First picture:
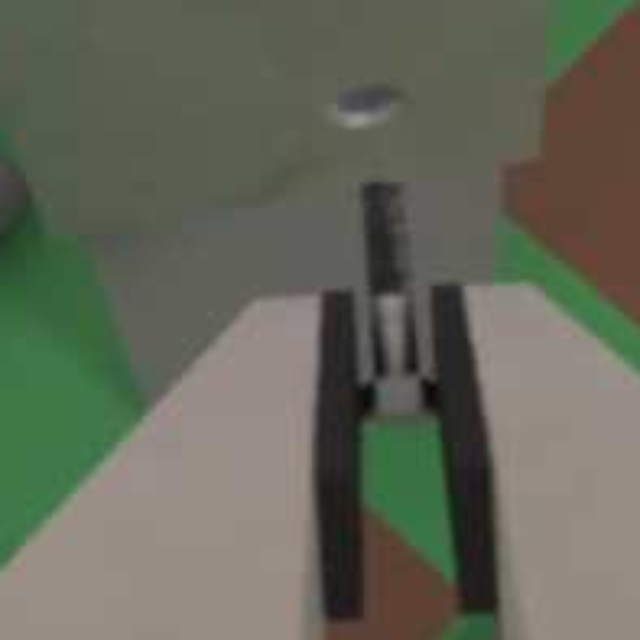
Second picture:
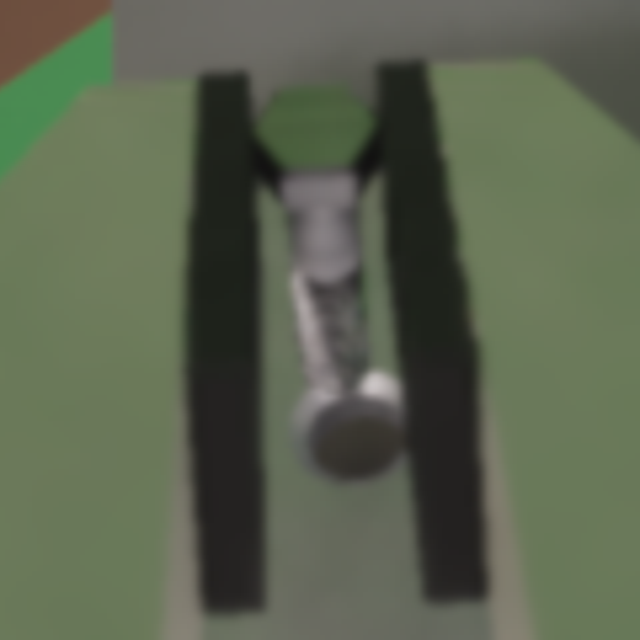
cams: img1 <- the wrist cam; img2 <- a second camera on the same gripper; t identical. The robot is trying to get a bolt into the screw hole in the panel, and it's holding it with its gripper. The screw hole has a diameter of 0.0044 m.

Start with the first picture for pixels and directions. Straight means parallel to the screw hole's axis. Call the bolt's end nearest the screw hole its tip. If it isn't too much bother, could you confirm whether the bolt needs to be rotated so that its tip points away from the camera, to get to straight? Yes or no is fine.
Yes
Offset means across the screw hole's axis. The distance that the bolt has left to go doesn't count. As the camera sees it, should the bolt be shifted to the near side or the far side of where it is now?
the far side
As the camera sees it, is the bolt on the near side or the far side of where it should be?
the near side
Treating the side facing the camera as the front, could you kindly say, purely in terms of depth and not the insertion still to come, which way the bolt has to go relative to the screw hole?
Toward the back
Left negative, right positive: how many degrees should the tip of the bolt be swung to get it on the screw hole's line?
-6°
